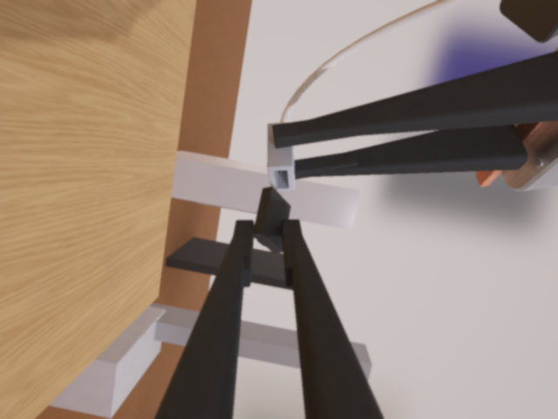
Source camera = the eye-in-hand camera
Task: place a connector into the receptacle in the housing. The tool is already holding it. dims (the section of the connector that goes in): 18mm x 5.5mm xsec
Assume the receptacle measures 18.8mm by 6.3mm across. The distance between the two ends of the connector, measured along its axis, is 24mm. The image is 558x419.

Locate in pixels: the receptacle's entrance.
(281, 180)

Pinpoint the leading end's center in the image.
(277, 196)

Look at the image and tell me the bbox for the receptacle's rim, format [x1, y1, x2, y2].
[273, 170, 289, 189]

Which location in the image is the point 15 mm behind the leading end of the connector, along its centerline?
(271, 226)

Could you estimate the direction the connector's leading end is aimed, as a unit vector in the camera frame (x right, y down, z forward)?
[0.16, -0.87, 0.47]

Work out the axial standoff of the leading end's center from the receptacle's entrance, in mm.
8

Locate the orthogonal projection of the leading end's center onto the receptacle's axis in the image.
(281, 196)

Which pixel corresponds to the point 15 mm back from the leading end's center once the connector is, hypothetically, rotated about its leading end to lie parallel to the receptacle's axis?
(277, 227)

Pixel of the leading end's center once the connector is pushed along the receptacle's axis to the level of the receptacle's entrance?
(277, 180)

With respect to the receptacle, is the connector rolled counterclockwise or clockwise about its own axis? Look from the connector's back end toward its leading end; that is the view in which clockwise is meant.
counterclockwise

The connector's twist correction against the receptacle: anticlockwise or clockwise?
The twist correction is clockwise.

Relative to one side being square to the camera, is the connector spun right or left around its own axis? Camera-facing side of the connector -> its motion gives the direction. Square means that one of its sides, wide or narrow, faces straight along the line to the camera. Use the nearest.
left

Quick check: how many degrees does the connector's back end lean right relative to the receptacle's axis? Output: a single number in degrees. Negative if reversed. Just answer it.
-10

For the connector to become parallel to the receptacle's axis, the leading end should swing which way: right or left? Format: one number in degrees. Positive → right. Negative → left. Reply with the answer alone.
-10

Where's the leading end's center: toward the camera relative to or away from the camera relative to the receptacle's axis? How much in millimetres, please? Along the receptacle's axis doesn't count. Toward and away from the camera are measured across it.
1 mm away

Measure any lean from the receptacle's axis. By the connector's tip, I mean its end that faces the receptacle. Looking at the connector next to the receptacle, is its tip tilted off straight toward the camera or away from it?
Its tip is tilted off away from the camera.

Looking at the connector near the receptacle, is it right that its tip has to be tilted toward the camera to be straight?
Yes

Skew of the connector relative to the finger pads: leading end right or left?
right

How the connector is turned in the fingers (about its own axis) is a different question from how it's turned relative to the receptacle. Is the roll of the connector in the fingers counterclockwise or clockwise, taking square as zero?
counterclockwise

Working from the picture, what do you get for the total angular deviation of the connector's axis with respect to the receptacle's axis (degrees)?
11
